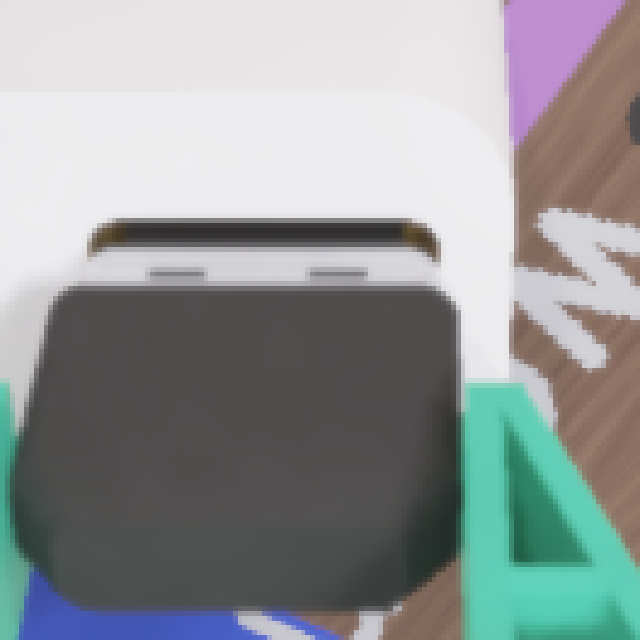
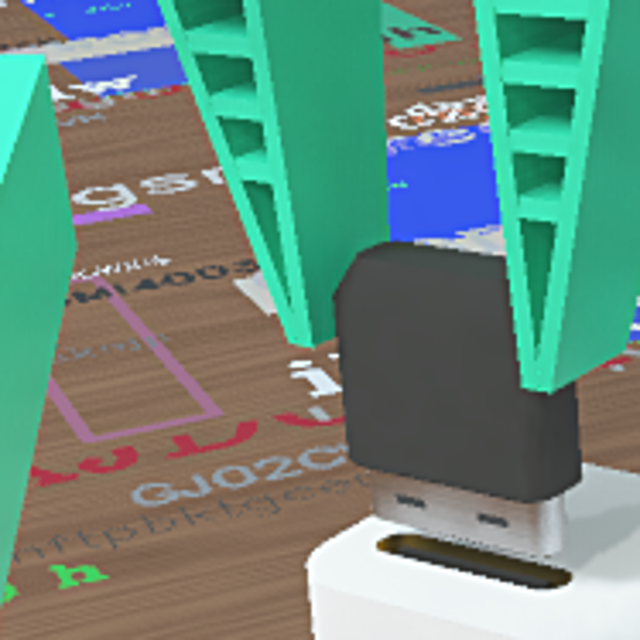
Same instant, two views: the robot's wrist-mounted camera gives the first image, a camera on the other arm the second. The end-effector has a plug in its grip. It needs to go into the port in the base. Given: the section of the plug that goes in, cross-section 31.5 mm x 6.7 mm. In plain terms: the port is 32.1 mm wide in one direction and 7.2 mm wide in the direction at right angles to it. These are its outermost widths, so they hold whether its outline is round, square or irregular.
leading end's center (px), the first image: (261, 279)
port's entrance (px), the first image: (264, 252)
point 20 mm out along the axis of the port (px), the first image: (249, 384)
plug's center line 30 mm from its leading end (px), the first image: (238, 494)
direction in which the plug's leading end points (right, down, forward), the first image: [0.03, -0.64, 0.77]
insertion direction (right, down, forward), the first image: [0.03, -0.64, 0.77]
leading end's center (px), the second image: (468, 529)
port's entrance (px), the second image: (472, 560)
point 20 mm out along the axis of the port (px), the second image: (461, 425)
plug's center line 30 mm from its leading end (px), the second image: (451, 322)
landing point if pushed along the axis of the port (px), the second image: (470, 561)
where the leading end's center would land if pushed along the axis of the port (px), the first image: (265, 250)
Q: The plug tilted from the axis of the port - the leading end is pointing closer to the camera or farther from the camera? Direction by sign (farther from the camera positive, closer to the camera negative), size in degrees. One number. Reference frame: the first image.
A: 0
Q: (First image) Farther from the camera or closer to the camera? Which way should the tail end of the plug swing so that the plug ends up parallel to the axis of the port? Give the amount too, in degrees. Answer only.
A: 0°
